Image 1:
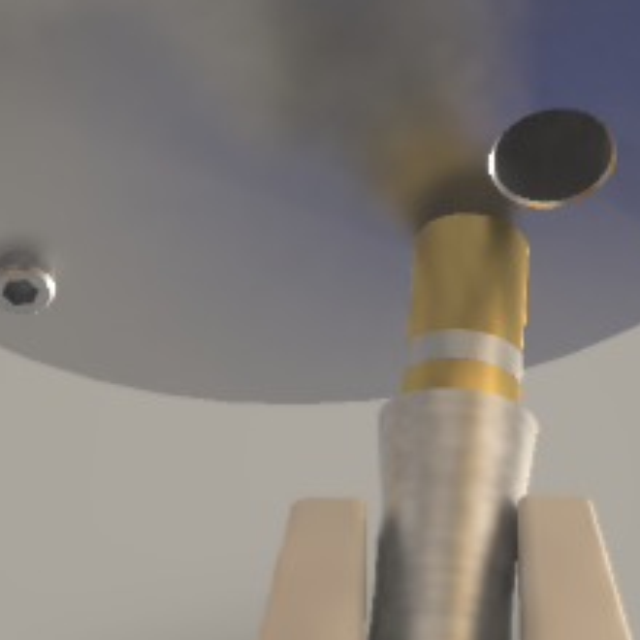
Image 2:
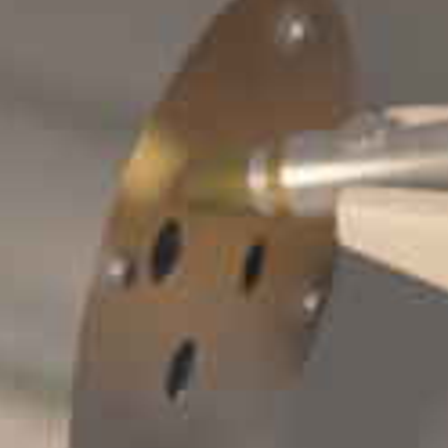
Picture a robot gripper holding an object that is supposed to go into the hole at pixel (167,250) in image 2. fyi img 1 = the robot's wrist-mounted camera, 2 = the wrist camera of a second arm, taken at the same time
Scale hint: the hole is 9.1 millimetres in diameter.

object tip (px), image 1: (472, 242)
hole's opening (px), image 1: (553, 159)
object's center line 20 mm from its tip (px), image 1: (452, 481)
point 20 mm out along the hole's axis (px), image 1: (603, 348)
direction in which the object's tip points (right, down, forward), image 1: [0.08, -0.93, 0.37]
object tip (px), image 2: (195, 187)
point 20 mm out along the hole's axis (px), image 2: (300, 291)
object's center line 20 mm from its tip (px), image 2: (333, 172)
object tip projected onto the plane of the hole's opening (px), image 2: (185, 184)
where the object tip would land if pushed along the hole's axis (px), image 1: (469, 229)

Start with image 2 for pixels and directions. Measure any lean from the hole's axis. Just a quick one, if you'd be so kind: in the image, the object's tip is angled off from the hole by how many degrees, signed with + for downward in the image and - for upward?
+20°

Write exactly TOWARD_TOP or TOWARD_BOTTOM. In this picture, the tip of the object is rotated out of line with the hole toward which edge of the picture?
TOWARD_BOTTOM

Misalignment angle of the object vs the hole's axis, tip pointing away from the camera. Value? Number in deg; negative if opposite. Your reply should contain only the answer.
+5

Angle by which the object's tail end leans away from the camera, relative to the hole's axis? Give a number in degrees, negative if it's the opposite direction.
-5

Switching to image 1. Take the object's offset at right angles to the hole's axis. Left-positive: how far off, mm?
8 mm

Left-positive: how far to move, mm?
-8 mm

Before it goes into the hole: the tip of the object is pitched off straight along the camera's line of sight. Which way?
Toward the lens

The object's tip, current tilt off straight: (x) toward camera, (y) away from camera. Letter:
x
